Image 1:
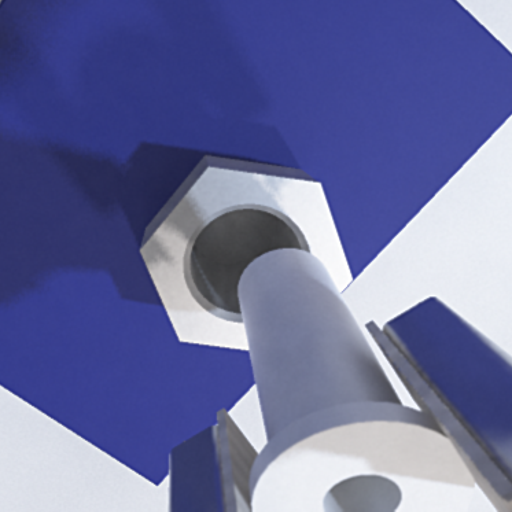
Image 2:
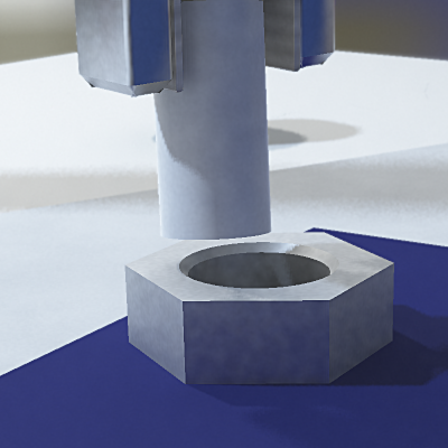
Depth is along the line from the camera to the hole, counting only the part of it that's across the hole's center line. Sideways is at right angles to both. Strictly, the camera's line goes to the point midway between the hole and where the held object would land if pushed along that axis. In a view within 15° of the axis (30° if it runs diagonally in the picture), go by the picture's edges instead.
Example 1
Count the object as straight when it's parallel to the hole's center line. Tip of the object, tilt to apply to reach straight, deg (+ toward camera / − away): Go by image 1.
-8°
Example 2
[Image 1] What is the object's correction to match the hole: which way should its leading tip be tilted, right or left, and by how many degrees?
Left, 3 degrees
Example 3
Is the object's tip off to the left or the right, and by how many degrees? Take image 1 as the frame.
The right, 3°
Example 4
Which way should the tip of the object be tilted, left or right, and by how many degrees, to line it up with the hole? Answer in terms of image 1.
Left, 3 degrees
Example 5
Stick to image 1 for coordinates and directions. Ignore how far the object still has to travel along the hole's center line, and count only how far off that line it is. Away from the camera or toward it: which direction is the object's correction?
Toward the camera.
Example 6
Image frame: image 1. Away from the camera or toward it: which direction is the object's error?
Away from the camera.
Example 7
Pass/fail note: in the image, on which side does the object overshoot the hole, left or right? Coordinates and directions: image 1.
Right
